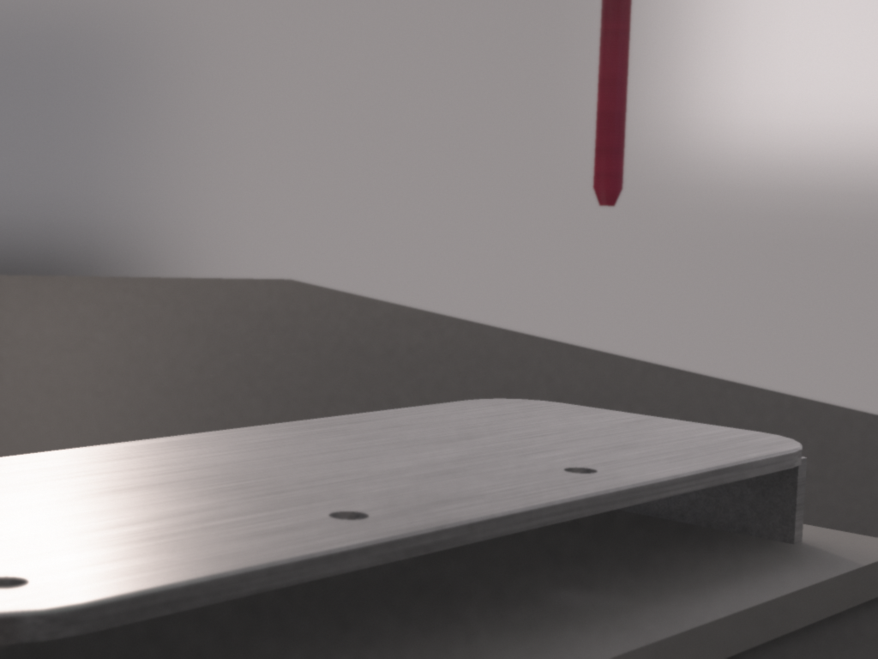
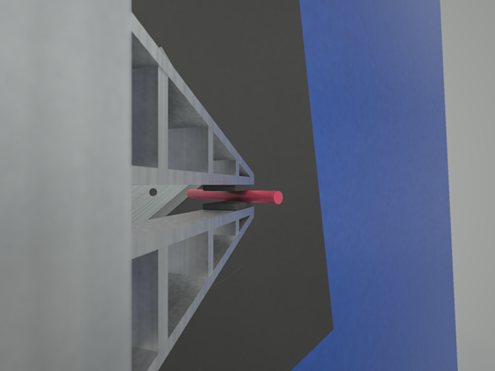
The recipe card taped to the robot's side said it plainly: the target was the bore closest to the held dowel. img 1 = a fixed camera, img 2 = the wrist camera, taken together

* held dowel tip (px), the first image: (607, 206)
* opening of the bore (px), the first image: (580, 470)
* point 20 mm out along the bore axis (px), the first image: (586, 340)
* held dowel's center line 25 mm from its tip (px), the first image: (614, 38)
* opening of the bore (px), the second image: (153, 192)
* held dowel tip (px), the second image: (188, 193)
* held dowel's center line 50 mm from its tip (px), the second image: (253, 196)
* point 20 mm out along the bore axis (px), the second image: (167, 192)
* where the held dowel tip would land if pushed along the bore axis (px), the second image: (156, 191)
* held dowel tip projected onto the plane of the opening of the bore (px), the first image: (594, 470)
